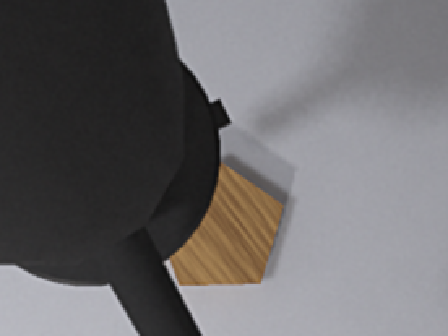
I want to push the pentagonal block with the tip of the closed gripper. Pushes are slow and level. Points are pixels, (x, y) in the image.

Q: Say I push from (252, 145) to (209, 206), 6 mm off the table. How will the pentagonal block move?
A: It slides, and turns counterclockwise by about 15° (seen from above).
